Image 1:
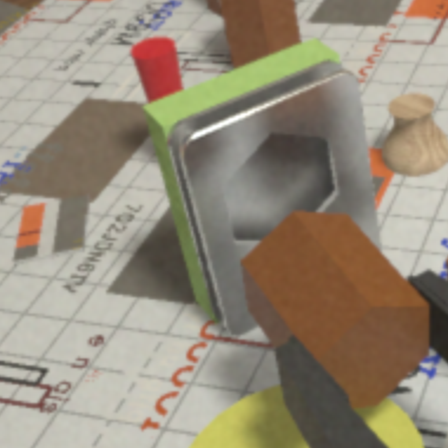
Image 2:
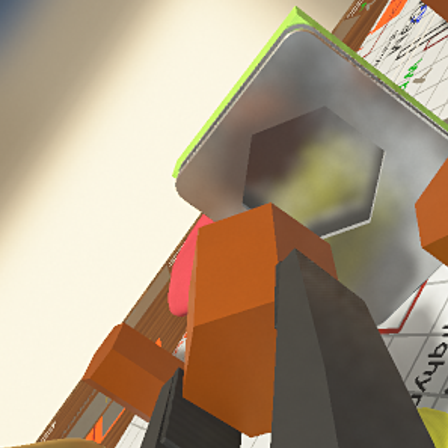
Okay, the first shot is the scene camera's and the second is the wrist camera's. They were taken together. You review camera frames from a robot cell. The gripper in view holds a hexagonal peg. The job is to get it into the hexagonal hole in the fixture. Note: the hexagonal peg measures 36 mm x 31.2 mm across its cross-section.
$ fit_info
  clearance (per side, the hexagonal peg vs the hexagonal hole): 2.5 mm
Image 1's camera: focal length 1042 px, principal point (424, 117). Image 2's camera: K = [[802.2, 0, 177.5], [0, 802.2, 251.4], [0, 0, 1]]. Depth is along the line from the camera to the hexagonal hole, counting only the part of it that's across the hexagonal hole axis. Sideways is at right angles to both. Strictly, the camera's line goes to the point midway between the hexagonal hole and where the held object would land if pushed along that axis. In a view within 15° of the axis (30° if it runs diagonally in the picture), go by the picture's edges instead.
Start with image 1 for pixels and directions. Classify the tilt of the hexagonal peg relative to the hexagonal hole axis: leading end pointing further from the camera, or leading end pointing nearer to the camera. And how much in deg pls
Nearer, 5 degrees
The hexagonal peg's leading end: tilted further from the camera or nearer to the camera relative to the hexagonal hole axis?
Nearer
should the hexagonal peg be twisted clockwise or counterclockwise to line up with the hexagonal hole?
counterclockwise
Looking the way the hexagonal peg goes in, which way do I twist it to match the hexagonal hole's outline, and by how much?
Counterclockwise, 2°
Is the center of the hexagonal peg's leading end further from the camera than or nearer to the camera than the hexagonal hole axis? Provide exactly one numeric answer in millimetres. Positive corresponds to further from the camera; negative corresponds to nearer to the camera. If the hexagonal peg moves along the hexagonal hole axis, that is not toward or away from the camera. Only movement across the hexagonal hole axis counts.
-12
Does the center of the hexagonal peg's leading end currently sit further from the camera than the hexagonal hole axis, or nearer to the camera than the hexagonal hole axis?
Nearer
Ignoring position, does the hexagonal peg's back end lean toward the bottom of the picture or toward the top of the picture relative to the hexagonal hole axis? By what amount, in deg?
Down, 5 degrees
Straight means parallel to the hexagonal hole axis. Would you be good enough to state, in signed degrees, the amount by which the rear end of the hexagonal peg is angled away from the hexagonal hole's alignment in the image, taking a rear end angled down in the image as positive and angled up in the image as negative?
+5°
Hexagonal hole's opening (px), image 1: (283, 190)
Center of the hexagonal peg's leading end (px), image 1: (297, 261)
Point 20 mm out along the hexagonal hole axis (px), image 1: (317, 222)
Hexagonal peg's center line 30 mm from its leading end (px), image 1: (356, 335)
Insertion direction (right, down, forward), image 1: [-0.58, -0.40, 0.71]
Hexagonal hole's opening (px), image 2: (311, 179)
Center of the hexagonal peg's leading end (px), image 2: (257, 268)
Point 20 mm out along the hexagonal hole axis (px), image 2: (314, 207)
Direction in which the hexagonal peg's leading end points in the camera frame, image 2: [0.05, -0.52, 0.85]
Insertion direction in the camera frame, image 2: [0.11, -0.43, 0.90]
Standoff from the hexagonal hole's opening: 37 mm
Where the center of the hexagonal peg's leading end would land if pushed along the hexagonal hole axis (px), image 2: (260, 208)
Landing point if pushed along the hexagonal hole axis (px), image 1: (233, 196)
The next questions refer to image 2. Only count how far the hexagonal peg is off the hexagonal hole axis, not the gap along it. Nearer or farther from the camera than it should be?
farther
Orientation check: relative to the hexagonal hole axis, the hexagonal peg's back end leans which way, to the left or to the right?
Right
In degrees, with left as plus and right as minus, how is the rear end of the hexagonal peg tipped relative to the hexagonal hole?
-3°
